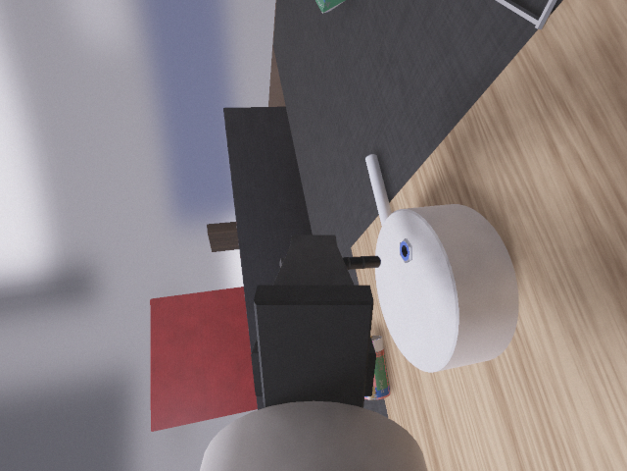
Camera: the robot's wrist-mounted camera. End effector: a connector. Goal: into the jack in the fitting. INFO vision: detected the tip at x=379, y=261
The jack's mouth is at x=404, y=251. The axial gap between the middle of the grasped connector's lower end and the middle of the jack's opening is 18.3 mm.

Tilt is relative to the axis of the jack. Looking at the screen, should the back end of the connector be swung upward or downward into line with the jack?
downward
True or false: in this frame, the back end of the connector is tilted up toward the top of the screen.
True
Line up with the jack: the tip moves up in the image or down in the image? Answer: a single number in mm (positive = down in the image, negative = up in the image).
-3.8
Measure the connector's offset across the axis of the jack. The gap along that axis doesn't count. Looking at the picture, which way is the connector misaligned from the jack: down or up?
Down
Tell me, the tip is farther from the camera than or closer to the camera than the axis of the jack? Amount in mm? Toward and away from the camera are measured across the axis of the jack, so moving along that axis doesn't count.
6.9 mm closer
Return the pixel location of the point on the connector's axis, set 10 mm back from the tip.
x=360, y=262
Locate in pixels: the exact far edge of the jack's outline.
x=401, y=251
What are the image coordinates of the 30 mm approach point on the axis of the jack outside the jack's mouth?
x=352, y=257
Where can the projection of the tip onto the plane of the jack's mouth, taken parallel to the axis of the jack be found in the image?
x=411, y=257
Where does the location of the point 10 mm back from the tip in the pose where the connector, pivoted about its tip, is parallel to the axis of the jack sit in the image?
x=361, y=263
